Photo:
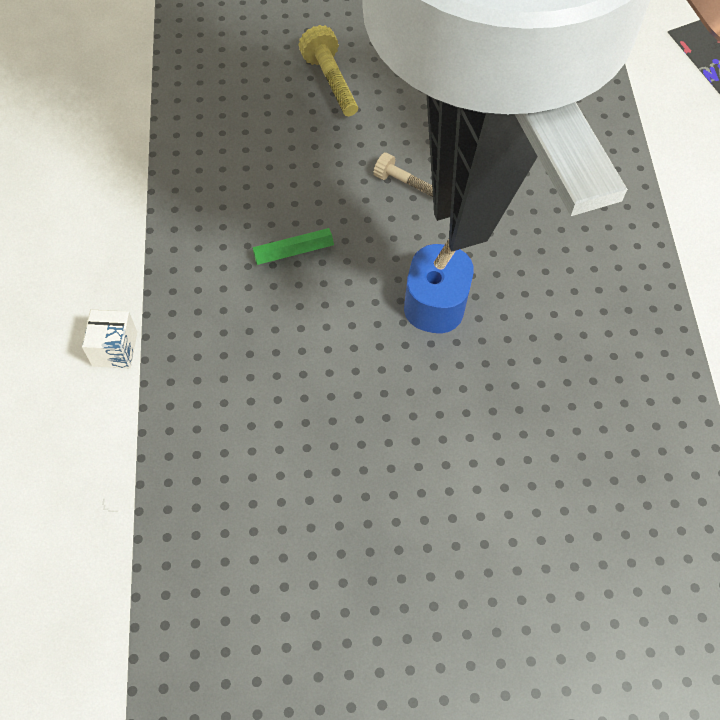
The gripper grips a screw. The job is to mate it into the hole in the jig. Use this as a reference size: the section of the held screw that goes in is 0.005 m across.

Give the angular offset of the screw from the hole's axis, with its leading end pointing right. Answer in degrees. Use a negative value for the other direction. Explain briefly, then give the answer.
Leading end at (439,264)
10 mm back along its center line: (449,248)
If it were straight, that would be at (441,250)
The difference has a component of 7.6 px right
At about 2.57 px/mm, that's 7.6 / 2.57 = 3.0 mm
Its rear end leans asin(3.0 / 10) = 17° that way, so its leading end points left
So: -17
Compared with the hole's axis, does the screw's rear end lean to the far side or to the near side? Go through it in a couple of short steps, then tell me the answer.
Leading end at (439,264)
10 mm back along its center line: (449,248)
If it were straight, that would be at (441,250)
The difference has a component of 4.0 px to the far side
At about 2.13 px/mm, that's 4.0 / 2.13 = 1.9 mm
Its rear end leans asin(1.9 / 10) = 11° that way, so its leading end points to the near side
So: Far side
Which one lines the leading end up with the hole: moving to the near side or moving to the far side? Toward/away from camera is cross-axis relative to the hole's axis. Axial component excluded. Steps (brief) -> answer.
Leading end at (439,264), hole at (434,276)
Gap along the axis ≈ 18.7 mm
Pushed straight in, it lands at (434,289)
Its miss has a component of 13.1 px to the near side
Scale that way ≈ 2.03 px/mm
Offset = 13.1 / 2.03 = 6.5 mm
So: Far side
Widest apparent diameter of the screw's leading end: 12 px
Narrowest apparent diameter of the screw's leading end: 8 px
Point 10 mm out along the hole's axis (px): (436,263)
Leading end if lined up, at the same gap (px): (438,251)
